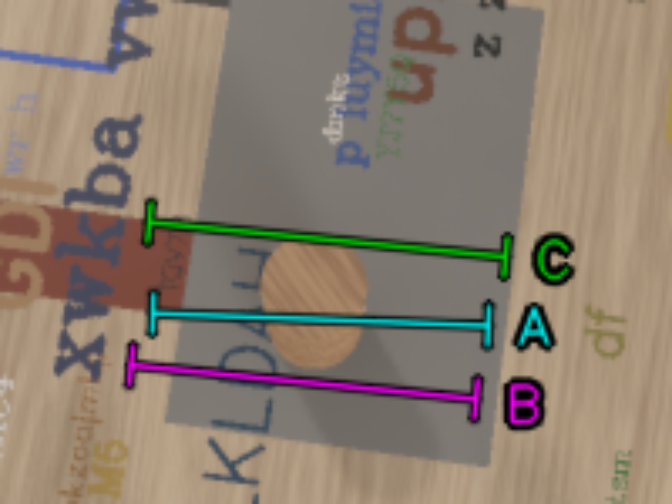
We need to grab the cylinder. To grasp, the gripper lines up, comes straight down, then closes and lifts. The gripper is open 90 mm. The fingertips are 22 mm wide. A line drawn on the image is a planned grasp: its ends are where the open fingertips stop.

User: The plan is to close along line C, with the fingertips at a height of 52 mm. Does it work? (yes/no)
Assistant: yes
